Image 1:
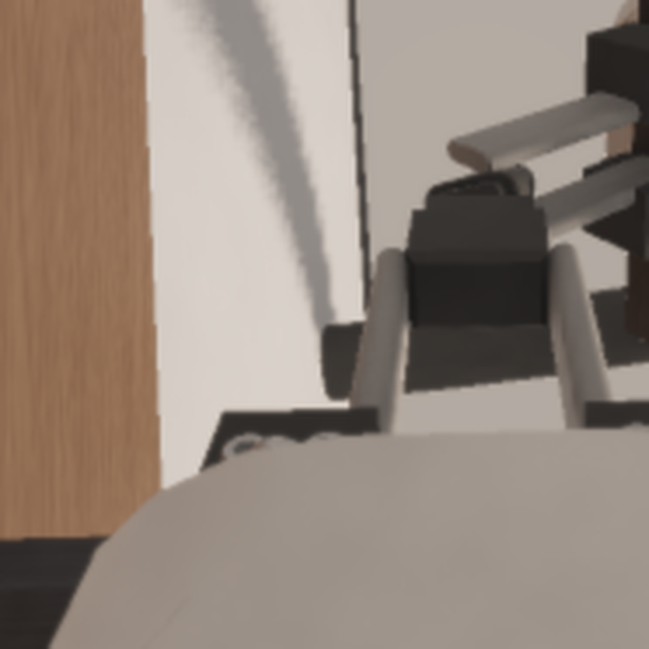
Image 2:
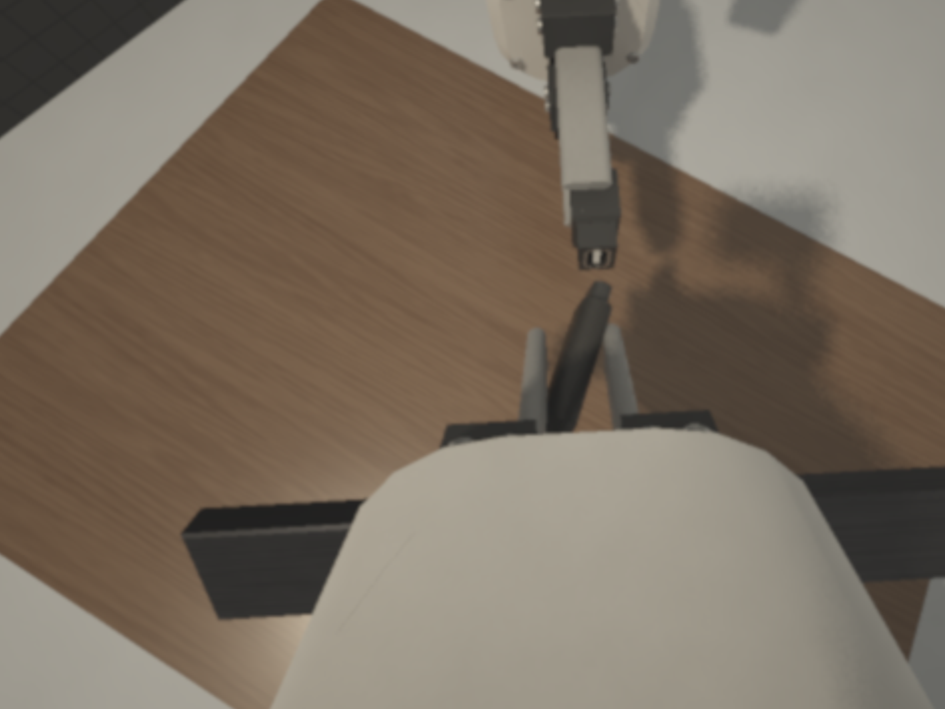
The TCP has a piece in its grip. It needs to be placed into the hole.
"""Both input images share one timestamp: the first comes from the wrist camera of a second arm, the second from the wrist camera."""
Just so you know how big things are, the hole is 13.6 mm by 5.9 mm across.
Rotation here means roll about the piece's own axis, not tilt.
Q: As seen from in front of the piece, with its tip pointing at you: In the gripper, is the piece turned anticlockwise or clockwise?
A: anticlockwise
